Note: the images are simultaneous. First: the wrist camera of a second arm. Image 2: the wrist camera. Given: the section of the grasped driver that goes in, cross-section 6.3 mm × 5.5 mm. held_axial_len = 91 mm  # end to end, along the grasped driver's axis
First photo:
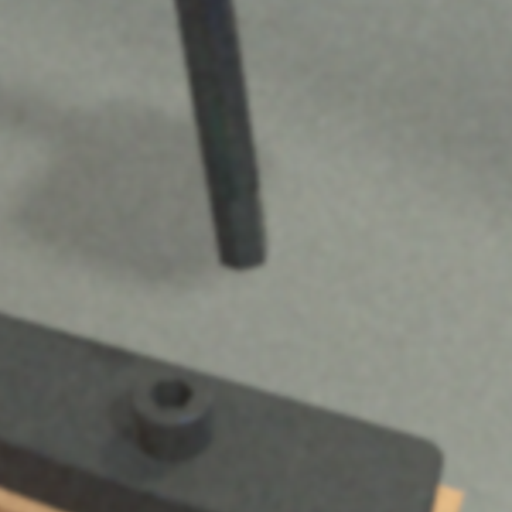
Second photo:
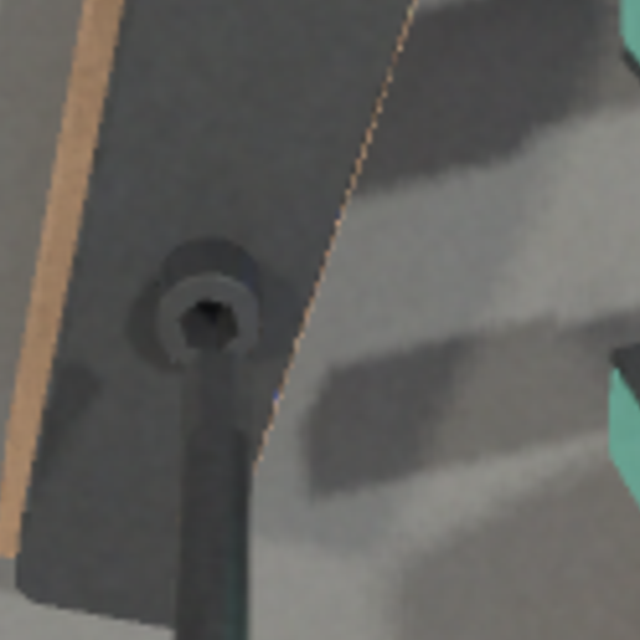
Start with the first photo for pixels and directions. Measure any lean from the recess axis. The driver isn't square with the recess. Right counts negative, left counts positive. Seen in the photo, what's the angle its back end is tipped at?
7°
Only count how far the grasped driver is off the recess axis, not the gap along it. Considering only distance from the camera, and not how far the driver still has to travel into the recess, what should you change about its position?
Move it farther from the camera
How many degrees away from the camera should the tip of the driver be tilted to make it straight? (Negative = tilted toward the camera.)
3°
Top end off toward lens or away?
away
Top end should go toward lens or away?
toward
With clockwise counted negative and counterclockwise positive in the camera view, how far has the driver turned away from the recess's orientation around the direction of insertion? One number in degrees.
+14°
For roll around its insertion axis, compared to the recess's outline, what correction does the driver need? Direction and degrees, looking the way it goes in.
Clockwise 14°
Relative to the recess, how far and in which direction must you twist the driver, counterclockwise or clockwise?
Twist it 14° clockwise.
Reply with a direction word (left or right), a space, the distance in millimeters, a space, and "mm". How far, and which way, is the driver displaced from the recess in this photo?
right 10 mm
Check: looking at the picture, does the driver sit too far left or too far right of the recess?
Too far right
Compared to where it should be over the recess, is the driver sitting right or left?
right
